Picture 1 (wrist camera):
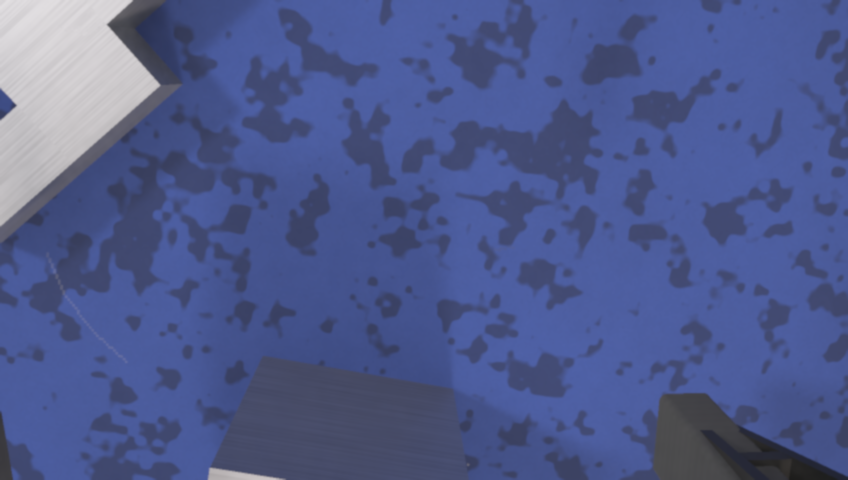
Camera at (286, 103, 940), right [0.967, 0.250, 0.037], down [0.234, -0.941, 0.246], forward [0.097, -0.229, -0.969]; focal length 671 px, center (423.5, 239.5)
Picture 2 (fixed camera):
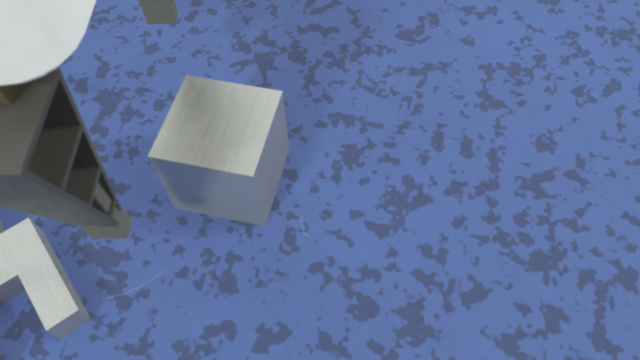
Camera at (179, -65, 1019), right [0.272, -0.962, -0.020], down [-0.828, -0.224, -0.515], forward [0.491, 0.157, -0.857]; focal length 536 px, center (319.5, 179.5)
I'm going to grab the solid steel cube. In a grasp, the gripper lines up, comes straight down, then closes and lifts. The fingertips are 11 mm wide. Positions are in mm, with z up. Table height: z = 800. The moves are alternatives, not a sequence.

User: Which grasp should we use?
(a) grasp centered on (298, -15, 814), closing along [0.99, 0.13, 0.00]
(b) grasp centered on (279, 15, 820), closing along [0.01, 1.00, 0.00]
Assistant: (b)
